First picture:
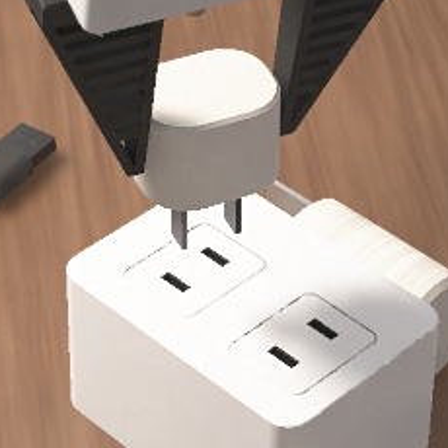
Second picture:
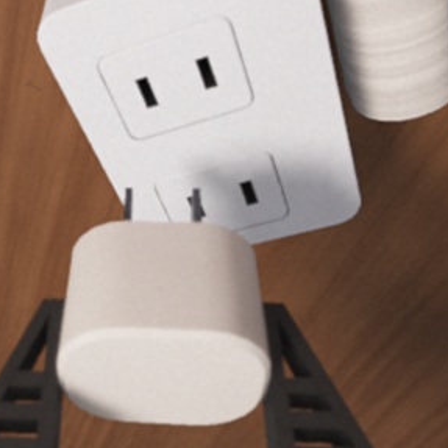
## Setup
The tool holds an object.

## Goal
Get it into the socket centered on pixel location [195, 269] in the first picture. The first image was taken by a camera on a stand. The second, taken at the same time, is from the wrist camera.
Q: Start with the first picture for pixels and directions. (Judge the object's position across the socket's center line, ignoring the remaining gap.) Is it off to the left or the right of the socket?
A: right
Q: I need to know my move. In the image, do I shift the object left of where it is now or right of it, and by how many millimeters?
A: Left of it, 2.4 mm
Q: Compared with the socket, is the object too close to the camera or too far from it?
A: Too close
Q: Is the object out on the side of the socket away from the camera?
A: No
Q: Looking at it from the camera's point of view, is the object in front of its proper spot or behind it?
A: front
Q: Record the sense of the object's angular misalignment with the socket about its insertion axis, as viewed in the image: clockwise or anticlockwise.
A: clockwise
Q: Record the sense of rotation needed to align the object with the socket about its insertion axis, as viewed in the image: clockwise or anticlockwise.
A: anticlockwise
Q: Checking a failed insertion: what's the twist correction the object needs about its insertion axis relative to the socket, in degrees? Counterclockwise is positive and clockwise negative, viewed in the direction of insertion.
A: 21°
